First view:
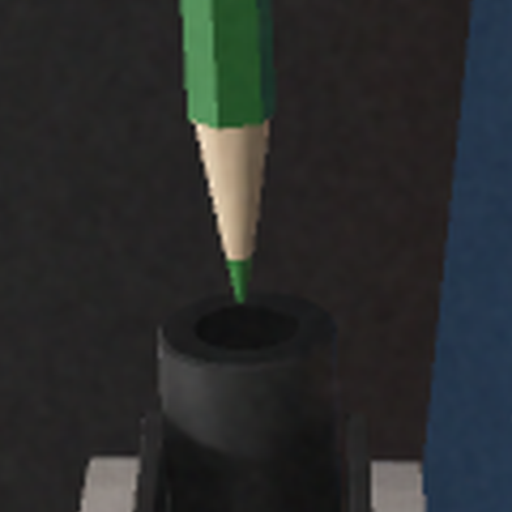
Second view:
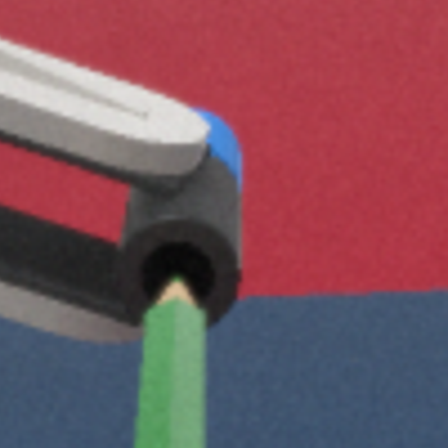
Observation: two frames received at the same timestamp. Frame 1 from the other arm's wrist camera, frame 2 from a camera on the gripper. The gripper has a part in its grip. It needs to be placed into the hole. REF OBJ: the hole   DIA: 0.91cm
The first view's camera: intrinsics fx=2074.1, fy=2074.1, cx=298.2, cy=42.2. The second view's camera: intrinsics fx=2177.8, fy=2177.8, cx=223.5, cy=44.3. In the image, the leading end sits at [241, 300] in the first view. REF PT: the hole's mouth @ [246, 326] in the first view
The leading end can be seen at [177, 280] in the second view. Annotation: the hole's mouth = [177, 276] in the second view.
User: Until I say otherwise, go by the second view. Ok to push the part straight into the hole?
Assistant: Yes. It's lined up and straight, so slide it straight in.
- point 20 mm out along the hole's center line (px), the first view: [237, 108]
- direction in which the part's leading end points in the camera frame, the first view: [0.04, 0.96, 0.29]
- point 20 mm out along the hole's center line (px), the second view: [172, 332]
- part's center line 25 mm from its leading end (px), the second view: [174, 352]
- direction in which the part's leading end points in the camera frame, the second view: [-0.01, -0.21, 0.98]
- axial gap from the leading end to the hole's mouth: 3 mm
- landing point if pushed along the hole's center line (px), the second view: [178, 274]
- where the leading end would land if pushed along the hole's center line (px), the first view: [242, 327]
